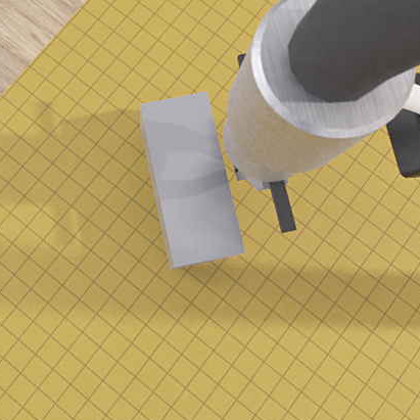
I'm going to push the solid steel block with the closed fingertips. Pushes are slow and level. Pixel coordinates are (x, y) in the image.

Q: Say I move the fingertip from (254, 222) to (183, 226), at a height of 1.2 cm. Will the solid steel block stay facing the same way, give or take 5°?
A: No.
